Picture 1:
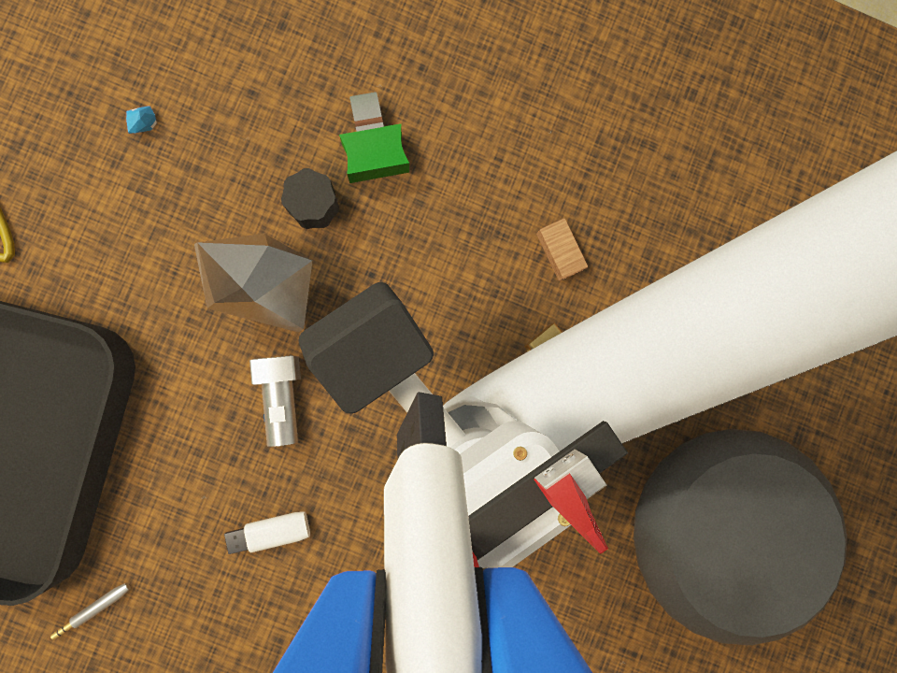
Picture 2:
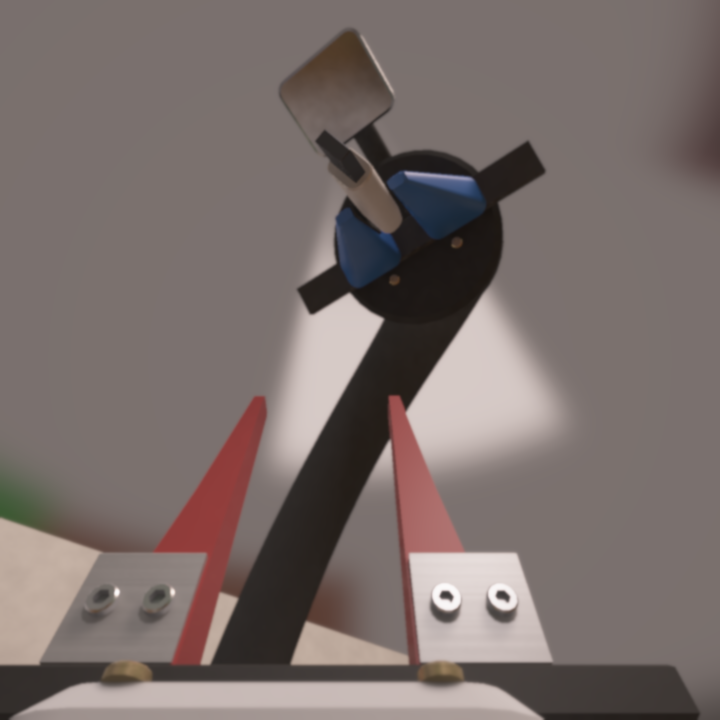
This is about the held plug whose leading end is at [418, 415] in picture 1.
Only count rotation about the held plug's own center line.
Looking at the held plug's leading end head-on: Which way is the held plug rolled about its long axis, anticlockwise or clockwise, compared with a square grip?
Anticlockwise

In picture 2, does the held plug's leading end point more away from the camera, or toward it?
Toward

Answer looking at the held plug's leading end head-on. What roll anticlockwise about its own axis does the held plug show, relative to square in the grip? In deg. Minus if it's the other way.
20

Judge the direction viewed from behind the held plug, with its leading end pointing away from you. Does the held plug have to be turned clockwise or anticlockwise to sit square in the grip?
Anticlockwise
